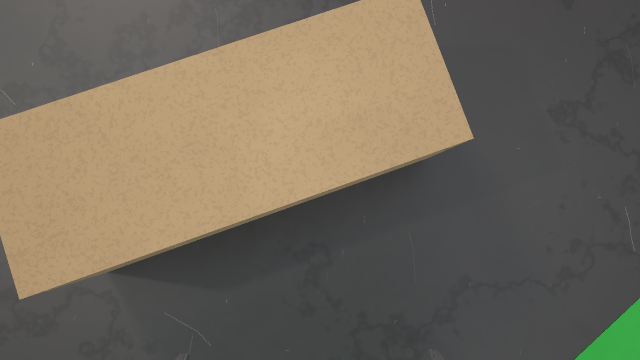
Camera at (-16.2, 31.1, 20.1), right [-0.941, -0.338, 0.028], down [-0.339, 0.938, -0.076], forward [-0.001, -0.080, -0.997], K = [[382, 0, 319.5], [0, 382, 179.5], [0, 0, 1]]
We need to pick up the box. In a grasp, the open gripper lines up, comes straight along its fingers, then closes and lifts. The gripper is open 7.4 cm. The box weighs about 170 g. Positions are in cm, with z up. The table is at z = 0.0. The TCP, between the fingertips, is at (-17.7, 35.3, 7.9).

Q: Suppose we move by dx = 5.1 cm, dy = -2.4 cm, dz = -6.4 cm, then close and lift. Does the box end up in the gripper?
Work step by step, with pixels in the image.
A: Open fingertips: (149, 219) and (303, 218)
Their height above the table: 1.5 cm
Way in: a finger hits the box at (111, 267).
Answer: No
